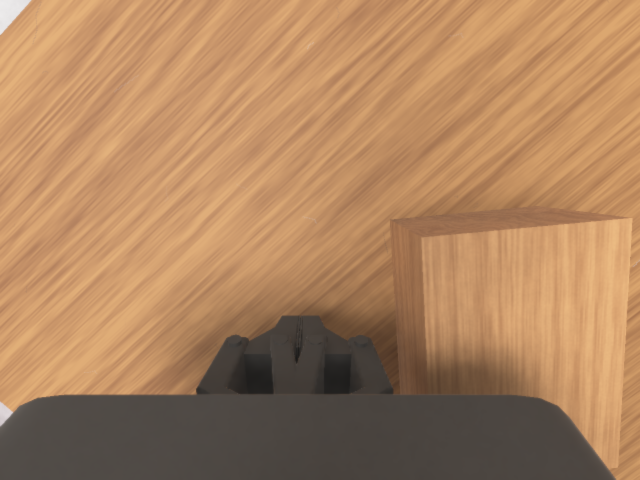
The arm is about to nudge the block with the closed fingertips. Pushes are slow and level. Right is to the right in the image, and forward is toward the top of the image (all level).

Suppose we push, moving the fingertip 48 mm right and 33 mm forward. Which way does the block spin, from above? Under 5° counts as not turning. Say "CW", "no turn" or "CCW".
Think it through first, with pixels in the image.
The push goes from [301, 339] to [426, 257].
In the image, it goes mostly right.
The center of mass is at [490, 329]. Projected to the push's height, it's at [481, 321].
The push's line passes above the center of mass.
Pushing right, above the center of mass, turns it clockwise.
Answer: CW
